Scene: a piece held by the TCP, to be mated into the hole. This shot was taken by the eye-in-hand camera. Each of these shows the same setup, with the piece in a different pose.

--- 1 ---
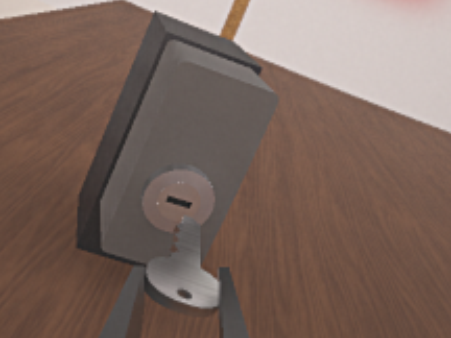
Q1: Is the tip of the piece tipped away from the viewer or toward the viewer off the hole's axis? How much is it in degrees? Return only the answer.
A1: away, 6 deg

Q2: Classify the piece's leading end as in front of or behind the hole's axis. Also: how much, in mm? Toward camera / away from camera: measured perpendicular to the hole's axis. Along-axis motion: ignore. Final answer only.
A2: in front, 1.1 mm

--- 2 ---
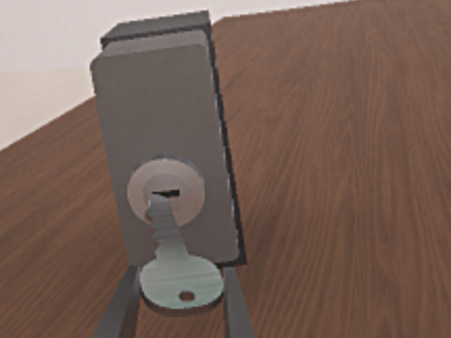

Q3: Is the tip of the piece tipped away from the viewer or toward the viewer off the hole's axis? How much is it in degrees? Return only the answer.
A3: toward, 9 deg

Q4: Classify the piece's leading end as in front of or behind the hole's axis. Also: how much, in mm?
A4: in front, 0.5 mm

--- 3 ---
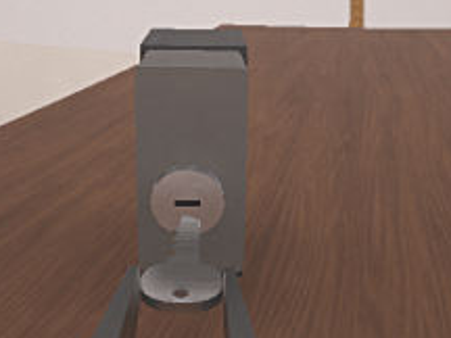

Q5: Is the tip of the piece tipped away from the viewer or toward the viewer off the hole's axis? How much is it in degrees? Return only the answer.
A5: 0 deg

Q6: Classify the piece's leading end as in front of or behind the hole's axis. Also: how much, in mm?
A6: 0.0 mm

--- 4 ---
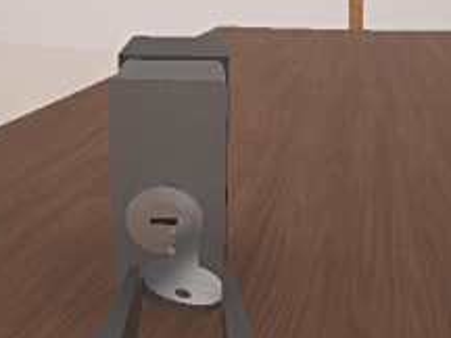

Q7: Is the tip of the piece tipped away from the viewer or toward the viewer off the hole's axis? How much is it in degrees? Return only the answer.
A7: 0 deg

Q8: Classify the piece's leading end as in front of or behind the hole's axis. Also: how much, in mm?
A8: in front, 2.6 mm
